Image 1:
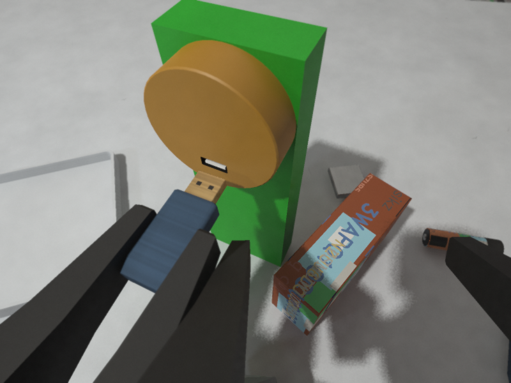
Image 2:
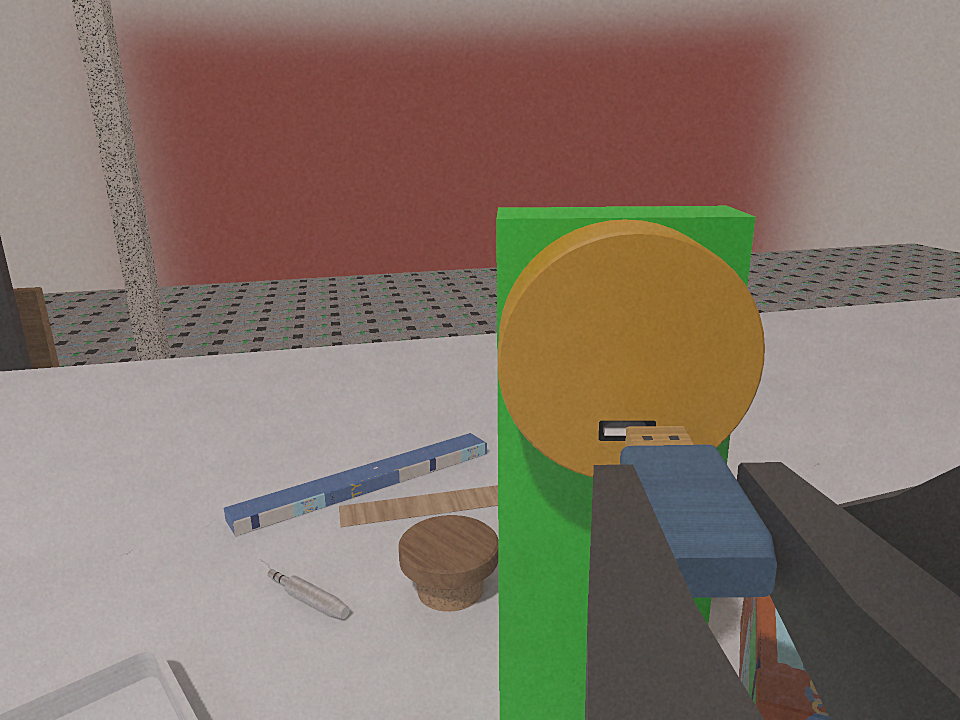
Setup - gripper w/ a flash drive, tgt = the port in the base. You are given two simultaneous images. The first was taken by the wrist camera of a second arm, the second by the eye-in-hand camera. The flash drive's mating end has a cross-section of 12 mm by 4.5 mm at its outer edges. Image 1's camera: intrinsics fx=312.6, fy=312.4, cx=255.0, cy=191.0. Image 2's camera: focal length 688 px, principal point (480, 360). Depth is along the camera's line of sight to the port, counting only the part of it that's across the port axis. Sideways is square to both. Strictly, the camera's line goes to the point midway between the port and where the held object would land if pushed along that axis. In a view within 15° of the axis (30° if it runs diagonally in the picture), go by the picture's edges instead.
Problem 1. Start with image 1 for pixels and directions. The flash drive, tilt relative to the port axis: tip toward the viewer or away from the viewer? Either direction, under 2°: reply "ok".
ok
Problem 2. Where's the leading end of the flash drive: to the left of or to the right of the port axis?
right
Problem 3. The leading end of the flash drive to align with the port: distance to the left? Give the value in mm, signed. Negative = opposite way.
2.7
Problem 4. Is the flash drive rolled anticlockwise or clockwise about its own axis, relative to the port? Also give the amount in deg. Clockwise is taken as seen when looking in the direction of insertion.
anticlockwise, 1°
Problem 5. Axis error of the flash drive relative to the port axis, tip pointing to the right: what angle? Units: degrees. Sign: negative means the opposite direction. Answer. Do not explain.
-1
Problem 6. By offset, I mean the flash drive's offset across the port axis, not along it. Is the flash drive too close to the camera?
Yes.
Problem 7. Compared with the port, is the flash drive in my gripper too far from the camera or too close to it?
It's too close to the camera.
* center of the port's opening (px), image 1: (214, 165)
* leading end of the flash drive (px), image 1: (213, 177)
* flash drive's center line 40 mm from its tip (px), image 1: (154, 266)
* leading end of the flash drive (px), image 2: (654, 435)
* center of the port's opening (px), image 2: (627, 430)
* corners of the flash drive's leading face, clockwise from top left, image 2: (626, 426), (683, 425), (682, 444), (625, 445)
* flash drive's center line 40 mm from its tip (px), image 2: (708, 550)
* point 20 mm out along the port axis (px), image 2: (643, 474)
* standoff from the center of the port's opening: 7.7 mm
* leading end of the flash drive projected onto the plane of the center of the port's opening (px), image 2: (647, 420)
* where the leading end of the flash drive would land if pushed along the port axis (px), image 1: (222, 164)
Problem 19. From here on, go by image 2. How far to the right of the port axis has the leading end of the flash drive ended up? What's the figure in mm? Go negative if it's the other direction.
5.0
